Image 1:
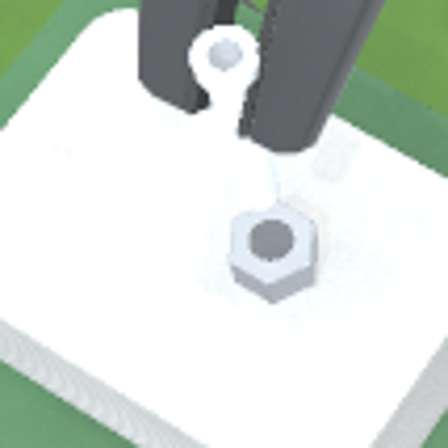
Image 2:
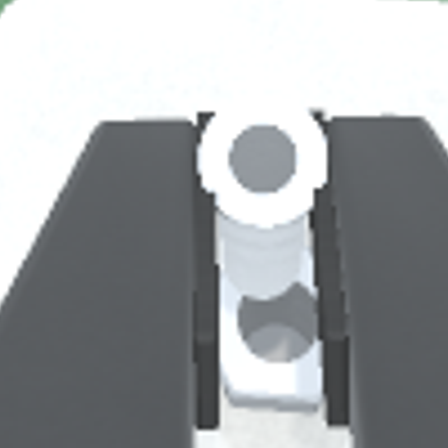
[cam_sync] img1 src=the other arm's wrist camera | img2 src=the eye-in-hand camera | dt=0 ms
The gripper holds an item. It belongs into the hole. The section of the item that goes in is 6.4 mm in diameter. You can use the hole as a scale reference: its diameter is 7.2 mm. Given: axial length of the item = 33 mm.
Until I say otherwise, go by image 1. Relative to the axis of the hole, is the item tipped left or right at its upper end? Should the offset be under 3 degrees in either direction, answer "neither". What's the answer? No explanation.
neither

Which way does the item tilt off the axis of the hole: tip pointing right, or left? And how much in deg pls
0 degrees

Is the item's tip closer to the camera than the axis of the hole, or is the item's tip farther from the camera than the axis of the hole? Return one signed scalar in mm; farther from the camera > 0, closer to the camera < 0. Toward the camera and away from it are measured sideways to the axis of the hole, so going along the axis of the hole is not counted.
-2

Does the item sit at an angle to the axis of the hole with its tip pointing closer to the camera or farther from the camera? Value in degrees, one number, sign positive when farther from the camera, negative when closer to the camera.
0
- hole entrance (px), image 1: (271, 240)
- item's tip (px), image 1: (258, 190)
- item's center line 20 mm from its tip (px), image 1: (239, 112)
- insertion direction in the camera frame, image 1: [0.02, 0.31, 0.95]
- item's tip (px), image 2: (261, 257)
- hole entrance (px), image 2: (278, 319)
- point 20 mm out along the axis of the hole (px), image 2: (280, 274)
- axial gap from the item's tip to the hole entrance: 19 mm
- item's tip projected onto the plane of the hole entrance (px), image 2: (261, 299)
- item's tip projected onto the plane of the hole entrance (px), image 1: (274, 252)
